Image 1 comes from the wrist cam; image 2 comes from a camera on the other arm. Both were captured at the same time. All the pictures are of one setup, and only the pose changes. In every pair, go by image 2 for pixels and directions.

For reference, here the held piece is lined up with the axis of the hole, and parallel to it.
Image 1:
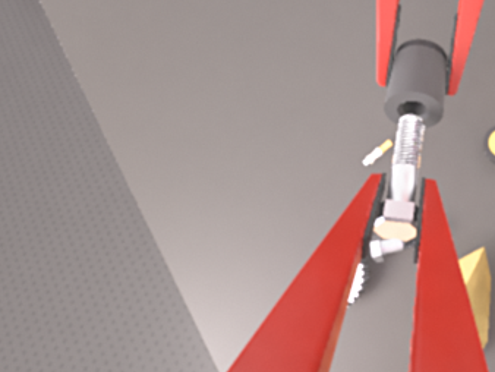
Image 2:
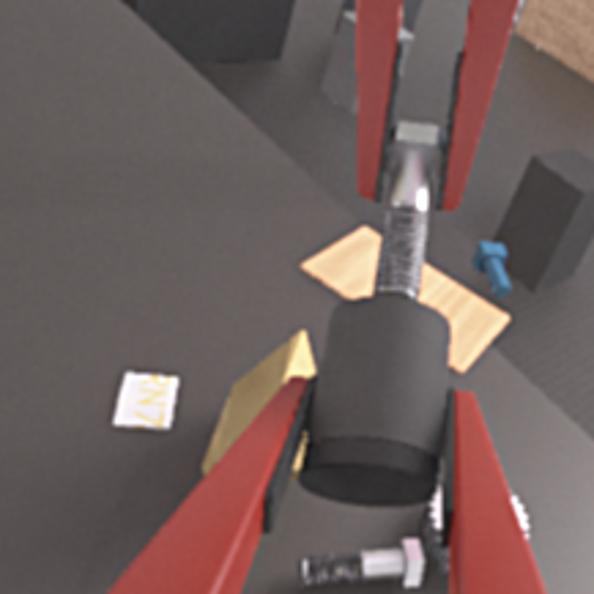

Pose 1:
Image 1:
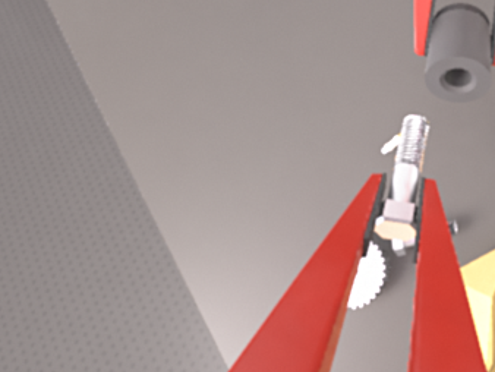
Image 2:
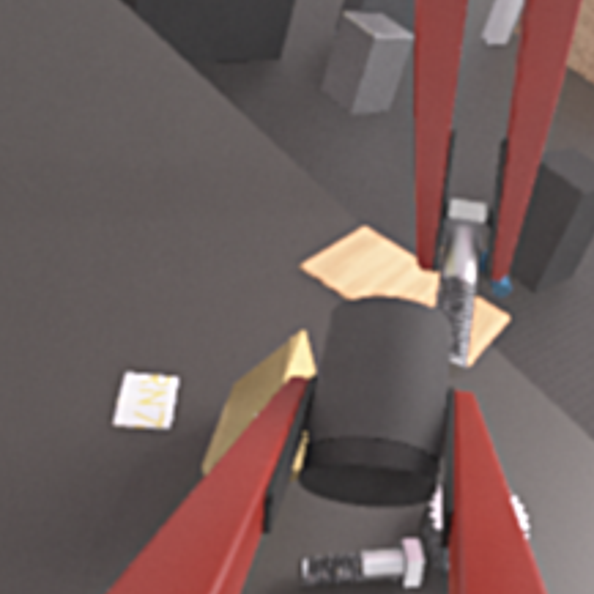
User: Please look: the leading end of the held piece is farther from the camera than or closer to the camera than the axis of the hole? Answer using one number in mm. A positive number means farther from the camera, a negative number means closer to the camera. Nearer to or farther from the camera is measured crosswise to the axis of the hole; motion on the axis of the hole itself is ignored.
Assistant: 28.6
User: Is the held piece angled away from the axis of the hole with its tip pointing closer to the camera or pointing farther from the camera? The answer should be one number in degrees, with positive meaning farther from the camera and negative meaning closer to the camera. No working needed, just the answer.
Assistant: -1
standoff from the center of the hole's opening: 3.8 mm
